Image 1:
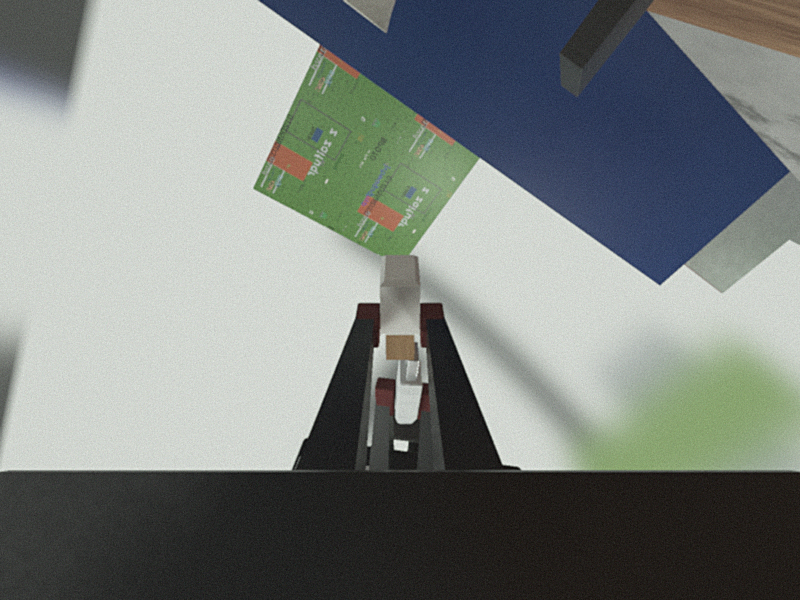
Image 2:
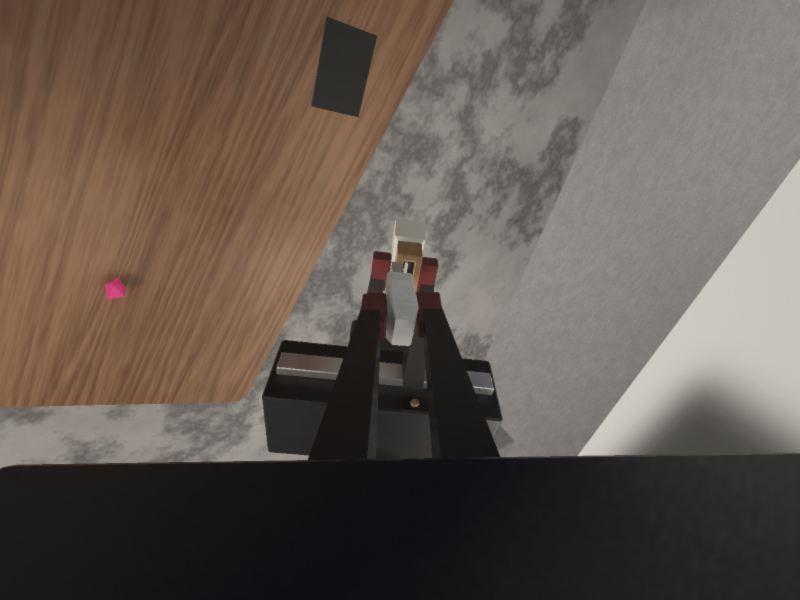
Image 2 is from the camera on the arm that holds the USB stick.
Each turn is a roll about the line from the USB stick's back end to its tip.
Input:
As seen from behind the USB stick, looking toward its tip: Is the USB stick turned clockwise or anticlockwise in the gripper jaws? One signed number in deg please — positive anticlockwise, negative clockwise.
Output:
-9

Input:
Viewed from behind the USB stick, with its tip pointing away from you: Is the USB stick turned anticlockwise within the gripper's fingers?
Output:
no
